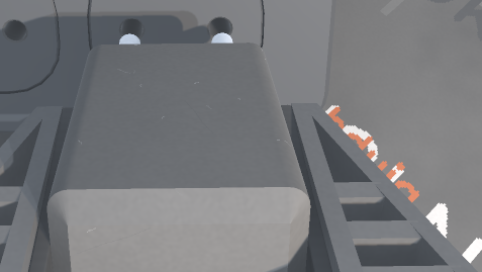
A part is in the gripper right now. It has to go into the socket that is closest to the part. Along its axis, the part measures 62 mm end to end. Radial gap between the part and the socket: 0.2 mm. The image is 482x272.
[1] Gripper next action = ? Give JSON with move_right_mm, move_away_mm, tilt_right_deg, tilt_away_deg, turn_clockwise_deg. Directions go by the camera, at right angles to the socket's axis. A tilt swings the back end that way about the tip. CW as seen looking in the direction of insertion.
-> {"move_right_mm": 0.0, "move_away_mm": 0.0, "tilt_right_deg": 0, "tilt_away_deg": 0, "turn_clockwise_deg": 0}

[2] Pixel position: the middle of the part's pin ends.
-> [175, 42]

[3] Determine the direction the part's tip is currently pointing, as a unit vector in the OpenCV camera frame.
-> [0.00, -0.36, 0.93]

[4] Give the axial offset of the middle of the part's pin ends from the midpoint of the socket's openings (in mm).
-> 6.6 mm

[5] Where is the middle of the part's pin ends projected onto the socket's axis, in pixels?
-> [176, 42]

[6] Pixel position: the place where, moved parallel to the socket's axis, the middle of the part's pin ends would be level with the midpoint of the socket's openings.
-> [175, 29]

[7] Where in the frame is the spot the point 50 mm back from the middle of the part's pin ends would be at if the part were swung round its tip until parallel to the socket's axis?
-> [179, 197]
